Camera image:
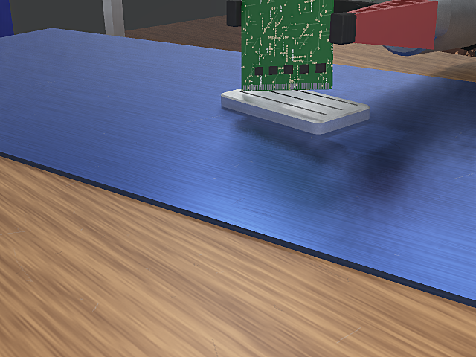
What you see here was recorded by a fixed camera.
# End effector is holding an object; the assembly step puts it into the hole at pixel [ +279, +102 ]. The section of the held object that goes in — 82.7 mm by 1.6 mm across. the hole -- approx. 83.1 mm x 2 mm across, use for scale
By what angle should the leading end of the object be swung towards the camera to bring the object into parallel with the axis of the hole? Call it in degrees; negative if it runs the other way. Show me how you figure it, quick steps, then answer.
If it were straight, the object would be seen about 75° from end-on
It's seen about 91° from end-on
Its back end leans 91 - 75 = 16° away from the camera, so its leading end points towards the camera
=> -16
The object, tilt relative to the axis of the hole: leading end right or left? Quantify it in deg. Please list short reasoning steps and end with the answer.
Leading end at (283, 90)
50 mm back along its center line: (284, 10)
If it were straight, that would be at (282, 10)
The difference has a component of 1.5 px right
At about 1.61 px/mm, that's 1.5 / 1.61 = 0.9 mm
Its back end leans asin(0.9 / 50) = 1° that way, so its leading end points left
=> left, 1°
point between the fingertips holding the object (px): (279, 20)
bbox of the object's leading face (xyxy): [243, 89, 330, 91]
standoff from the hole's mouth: 9.4 mm
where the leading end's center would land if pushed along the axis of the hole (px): (283, 104)
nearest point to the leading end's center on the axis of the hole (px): (279, 87)
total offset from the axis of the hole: 6.8 mm
